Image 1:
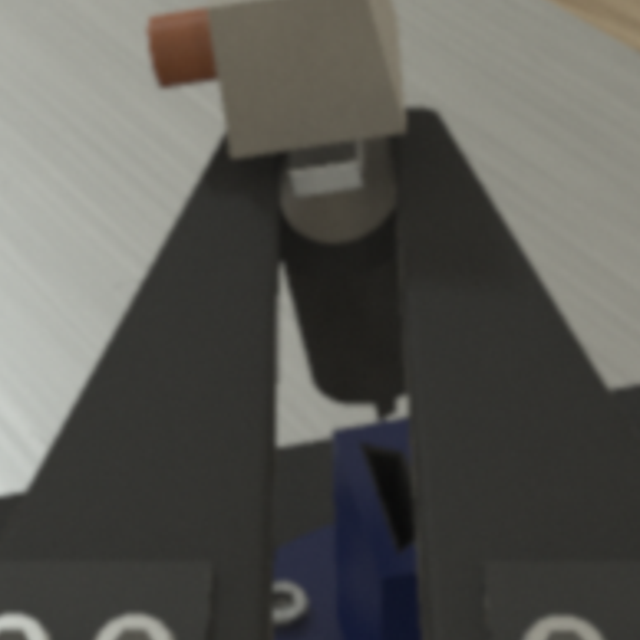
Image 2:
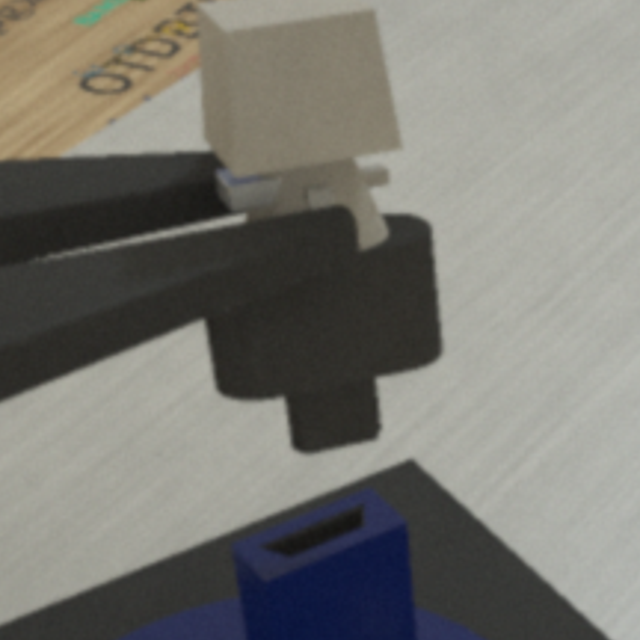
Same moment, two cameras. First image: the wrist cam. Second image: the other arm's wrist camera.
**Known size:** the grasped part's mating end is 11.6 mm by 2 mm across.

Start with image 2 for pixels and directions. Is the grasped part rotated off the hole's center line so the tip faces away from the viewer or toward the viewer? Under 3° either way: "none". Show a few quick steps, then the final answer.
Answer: If it were straight, the grasped part would be seen about 55° from end-on
It's seen about 65° from end-on
Its top leans 65 - 55 = 10° away from the viewer, so its tip points toward the viewer
=> Toward
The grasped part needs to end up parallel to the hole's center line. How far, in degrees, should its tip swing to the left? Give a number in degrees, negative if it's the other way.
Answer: 1
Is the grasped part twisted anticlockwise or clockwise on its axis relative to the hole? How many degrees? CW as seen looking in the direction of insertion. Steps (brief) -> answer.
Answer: Across its tip, its midline runs from [298, 453] to [380, 435]
Matched to the hole, that would run from [301, 457] to [376, 432]
So it's rolled about 13° clockwise
=> Clockwise, 13°
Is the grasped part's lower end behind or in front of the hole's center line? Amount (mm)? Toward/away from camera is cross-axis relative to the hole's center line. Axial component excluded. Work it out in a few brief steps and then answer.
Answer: Image 2: tip at [339, 444], hole at [319, 533]
Image 1: tip at [386, 382], hole at [397, 493]
Let g be the gap along the axis, d the offset away from image 2's camera, and s the offset to the right in image 2
s ≈ 3.7 mm
In image 2 it looks 10.4 mm out along the axis: 0.79 g + 0.61 d - 0.01 s = 10.4
In image 1 it looks -1.1 mm across the axis (right is positive): -0.98 d + 0.18 s = -1.1
Solving: g = 11.8 mm, d = 1.8 mm
=> Behind, 1.8 mm
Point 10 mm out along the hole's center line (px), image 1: [397, 423]
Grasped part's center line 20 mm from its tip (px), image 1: [351, 228]
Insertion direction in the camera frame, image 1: [0.05, 0.85, 0.52]
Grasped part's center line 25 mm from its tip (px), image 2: [314, 247]
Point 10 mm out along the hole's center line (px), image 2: [311, 468]
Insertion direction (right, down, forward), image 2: [0.01, 0.73, 0.69]
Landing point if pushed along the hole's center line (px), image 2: [348, 521]
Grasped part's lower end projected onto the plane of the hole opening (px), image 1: [387, 463]
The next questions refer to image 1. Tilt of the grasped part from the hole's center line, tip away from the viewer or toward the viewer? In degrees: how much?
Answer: Toward, 1°
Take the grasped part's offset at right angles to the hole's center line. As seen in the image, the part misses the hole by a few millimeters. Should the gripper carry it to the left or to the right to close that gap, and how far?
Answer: To the right, 1.1 mm
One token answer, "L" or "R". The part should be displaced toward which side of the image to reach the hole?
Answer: R
